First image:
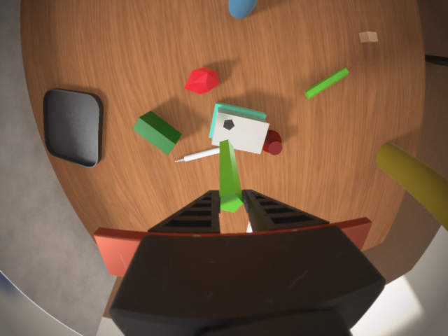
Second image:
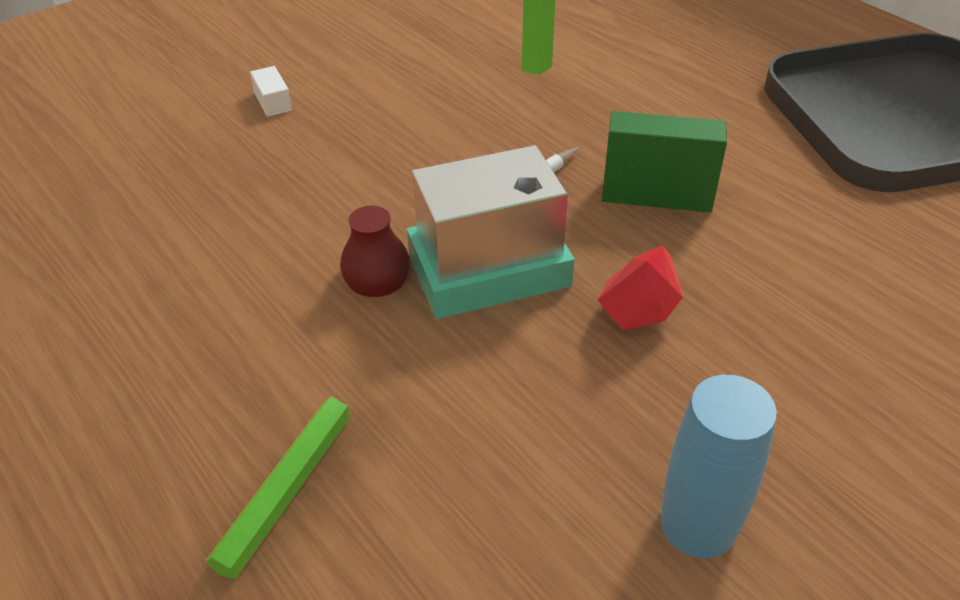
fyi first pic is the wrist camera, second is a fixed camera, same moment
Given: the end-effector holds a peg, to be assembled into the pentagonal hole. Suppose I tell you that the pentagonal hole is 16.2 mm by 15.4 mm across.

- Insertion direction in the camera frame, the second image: [0.01, 0.71, 0.70]
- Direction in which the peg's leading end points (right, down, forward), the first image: [0.00, -0.43, 0.90]
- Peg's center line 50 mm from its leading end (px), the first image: x=227, y=167
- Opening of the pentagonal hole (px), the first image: x=228, y=124
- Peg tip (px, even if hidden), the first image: x=225, y=146
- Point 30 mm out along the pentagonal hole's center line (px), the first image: x=229, y=130
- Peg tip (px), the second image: x=535, y=67
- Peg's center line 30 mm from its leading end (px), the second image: x=537, y=10
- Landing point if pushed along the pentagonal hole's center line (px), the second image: x=531, y=175
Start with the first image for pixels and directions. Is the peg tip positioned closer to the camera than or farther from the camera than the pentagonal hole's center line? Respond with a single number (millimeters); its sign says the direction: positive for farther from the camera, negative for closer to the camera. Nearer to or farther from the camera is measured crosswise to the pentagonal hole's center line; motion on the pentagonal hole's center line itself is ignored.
5.4
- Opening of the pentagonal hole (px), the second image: x=527, y=185
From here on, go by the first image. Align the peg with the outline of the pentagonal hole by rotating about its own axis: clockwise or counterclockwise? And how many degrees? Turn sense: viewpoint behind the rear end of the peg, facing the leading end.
Clockwise, 11 deg
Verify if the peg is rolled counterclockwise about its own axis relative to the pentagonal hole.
Yes
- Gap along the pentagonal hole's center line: 66.3 mm
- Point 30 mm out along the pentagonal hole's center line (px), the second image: x=529, y=138
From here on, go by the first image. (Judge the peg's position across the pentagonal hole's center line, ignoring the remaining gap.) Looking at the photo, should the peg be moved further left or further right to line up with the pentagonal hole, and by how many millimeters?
Further right, 7.4 mm
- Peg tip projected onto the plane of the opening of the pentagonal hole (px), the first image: x=224, y=129
